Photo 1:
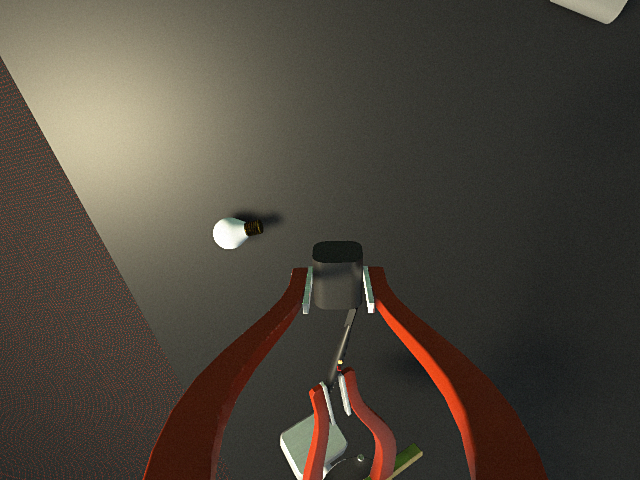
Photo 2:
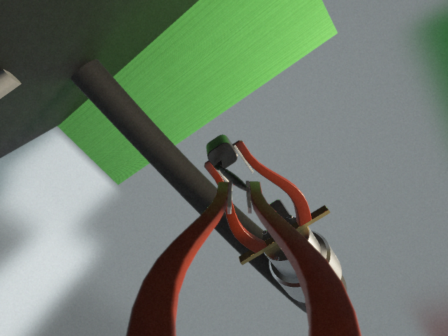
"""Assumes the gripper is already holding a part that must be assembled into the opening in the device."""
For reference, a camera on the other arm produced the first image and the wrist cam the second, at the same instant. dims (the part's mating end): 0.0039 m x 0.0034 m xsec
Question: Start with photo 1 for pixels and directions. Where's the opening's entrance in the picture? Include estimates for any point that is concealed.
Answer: (348, 301)
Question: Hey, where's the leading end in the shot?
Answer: (355, 306)
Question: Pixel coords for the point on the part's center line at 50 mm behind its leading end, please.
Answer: (330, 380)
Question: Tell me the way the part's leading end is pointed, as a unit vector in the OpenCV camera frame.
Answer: [0.22, -0.86, -0.46]
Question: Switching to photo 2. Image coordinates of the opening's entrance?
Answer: (219, 163)
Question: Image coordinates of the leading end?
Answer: (216, 166)
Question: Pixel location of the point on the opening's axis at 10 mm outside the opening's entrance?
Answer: (221, 167)
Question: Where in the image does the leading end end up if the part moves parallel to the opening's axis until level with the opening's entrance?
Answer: (215, 164)
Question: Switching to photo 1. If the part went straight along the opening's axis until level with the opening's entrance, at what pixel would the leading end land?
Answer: (355, 299)
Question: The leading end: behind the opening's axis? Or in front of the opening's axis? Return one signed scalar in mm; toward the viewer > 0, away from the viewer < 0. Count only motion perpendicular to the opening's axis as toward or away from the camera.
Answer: -1
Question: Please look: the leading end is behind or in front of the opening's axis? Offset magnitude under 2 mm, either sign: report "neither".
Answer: neither
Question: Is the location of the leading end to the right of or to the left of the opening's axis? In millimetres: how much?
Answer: right, 3 mm
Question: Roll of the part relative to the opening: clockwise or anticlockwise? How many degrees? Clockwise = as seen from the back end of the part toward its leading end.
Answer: Can't tell exactly from this view: somewhere between 49.0° clockwise and 3.0° clockwise. I'd look again from closer, or from another side.
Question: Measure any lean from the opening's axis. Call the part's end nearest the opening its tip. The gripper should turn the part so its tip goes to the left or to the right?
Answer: So the tip goes to the left.
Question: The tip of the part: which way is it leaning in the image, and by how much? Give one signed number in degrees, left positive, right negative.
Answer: -14.6°
